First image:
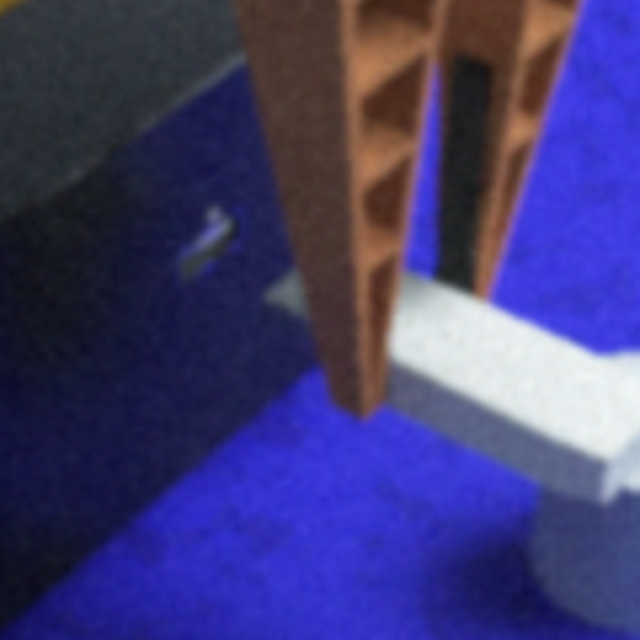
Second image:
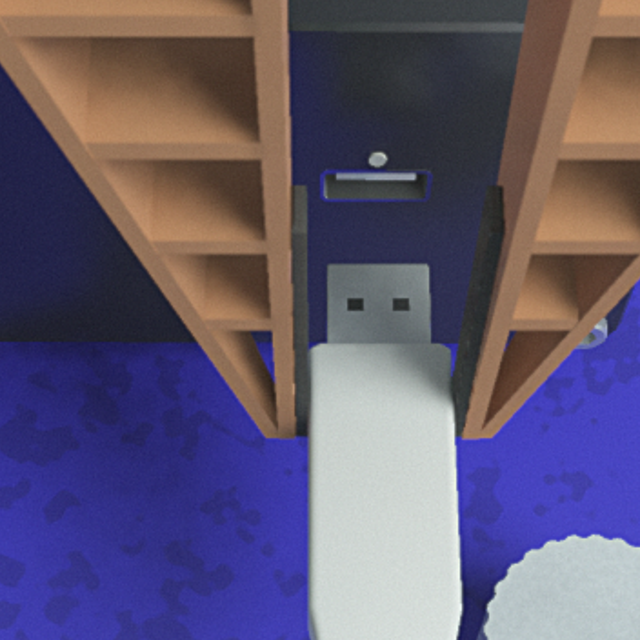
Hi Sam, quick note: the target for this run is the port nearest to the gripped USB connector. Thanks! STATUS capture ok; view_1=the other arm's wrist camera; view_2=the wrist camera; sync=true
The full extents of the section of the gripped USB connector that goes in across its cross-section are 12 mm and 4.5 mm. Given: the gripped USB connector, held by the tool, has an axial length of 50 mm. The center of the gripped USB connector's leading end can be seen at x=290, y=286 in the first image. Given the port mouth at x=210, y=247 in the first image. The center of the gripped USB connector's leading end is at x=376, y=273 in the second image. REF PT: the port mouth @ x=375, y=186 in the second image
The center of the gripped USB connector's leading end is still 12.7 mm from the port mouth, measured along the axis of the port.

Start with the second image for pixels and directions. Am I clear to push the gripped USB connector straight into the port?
Yes. It's lined up and straight, so slide it straight in.

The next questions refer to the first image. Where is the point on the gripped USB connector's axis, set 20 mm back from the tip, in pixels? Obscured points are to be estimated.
x=422, y=350

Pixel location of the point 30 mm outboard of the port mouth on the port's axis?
x=404, y=342

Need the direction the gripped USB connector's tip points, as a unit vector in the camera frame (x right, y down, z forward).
[-0.79, -0.37, 0.49]

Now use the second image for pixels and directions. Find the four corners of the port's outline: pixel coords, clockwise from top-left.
x=324, y=172, x=428, y=173, x=425, y=199, x=324, y=198

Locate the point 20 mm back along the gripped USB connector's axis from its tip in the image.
x=379, y=423

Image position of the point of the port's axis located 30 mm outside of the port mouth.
x=378, y=402

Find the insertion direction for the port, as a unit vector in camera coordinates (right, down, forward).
[0.01, -0.93, 0.36]

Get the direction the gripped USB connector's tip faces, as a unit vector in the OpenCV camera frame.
[0.00, -0.93, 0.36]

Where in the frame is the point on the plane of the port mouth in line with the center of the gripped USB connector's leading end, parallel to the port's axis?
x=375, y=185

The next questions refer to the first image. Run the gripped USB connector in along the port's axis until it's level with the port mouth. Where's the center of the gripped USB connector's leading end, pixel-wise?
x=210, y=247
